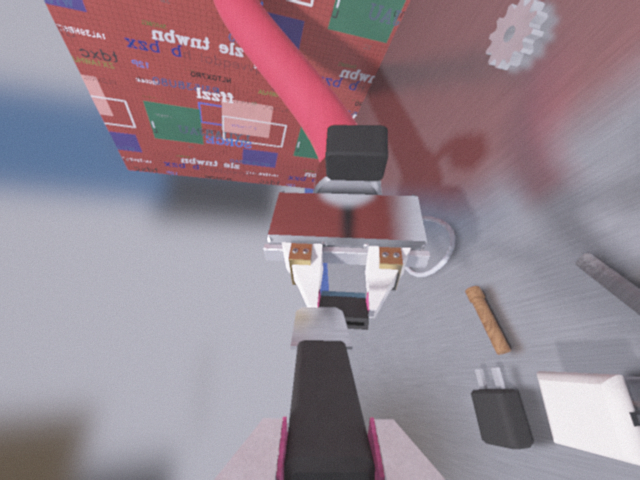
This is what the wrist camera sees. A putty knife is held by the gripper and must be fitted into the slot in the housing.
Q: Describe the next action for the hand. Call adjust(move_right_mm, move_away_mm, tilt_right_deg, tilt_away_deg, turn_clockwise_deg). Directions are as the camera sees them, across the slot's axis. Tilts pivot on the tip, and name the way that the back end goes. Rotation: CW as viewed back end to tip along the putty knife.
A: adjust(15.7, 13.2, -6, 7, 0)

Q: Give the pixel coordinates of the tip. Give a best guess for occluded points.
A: (318, 307)

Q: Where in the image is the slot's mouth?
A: (342, 322)

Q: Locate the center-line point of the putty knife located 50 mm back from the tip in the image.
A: (321, 344)

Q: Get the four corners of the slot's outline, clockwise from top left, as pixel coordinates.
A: (320, 319), (364, 322), (364, 326), (320, 323)

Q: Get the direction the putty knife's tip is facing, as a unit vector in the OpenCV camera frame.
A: [-0.02, -0.11, 0.99]

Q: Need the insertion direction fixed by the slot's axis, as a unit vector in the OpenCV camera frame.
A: [0.08, -0.22, 0.97]

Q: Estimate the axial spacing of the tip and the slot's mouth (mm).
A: 9.8 mm

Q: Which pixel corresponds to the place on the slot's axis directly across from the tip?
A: (342, 330)

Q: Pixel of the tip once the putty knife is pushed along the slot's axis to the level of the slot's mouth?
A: (320, 301)

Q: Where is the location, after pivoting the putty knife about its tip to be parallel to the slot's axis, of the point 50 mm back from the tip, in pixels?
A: (309, 356)
